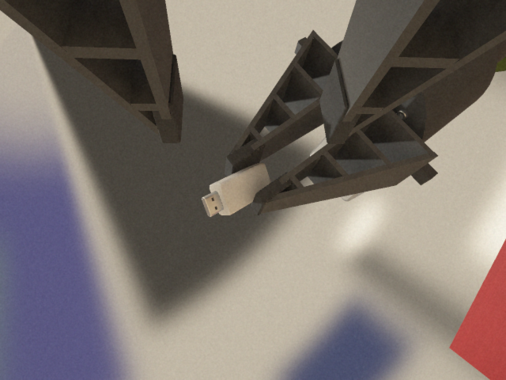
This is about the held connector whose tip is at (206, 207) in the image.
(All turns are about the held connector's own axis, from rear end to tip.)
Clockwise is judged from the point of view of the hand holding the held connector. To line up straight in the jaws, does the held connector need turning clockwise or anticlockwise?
clockwise
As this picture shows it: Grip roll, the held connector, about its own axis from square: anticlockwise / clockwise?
clockwise
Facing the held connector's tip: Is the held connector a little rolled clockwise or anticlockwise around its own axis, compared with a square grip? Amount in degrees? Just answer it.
31° clockwise
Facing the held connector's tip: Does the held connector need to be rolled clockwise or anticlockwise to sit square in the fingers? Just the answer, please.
anticlockwise
